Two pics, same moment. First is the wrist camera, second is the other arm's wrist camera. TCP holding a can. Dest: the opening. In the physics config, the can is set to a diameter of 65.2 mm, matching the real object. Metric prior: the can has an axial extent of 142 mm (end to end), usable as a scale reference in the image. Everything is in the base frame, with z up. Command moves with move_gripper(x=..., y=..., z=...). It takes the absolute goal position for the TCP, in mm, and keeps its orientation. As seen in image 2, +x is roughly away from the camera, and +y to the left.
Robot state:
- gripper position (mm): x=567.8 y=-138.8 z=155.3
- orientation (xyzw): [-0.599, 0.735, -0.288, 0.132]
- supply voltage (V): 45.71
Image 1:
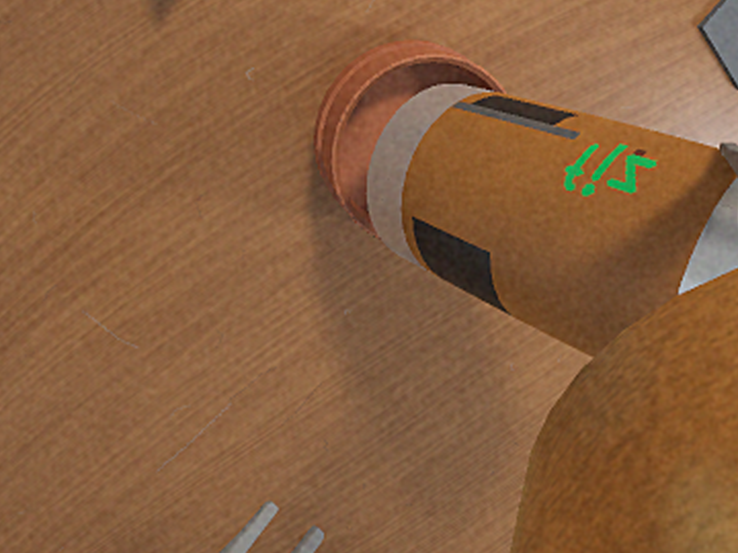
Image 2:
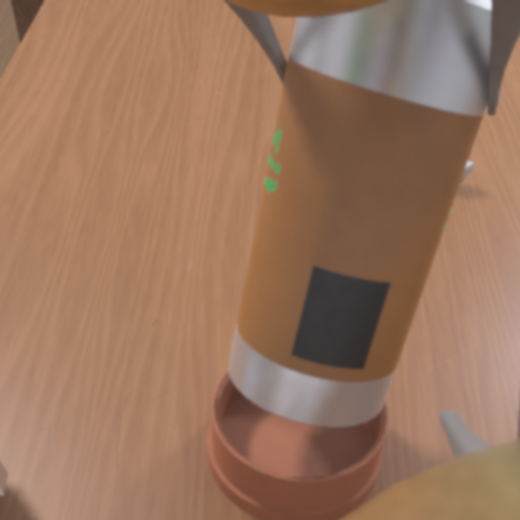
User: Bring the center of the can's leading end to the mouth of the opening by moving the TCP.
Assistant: move_gripper(x=570.9, y=-138.1, z=137.7)

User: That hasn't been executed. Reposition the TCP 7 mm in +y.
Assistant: move_gripper(x=567.8, y=-131.8, z=155.3)
